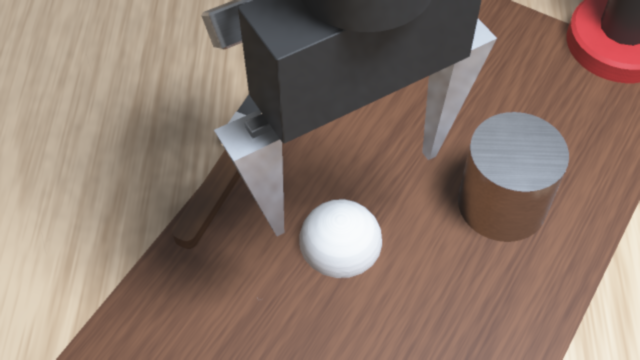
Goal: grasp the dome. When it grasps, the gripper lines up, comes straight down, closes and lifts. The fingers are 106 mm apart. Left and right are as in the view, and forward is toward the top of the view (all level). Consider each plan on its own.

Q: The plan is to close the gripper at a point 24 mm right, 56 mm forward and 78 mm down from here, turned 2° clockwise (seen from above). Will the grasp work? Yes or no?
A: No

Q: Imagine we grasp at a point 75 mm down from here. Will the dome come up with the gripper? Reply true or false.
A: false

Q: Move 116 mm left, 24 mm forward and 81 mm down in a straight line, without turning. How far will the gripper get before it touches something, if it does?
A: All the way

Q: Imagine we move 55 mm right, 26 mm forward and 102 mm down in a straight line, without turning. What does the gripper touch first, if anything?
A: The solid steel cylinder

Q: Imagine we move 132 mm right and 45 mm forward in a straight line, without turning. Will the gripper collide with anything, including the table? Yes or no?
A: No

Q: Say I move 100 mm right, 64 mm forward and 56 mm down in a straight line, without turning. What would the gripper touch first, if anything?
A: The solid steel cylinder
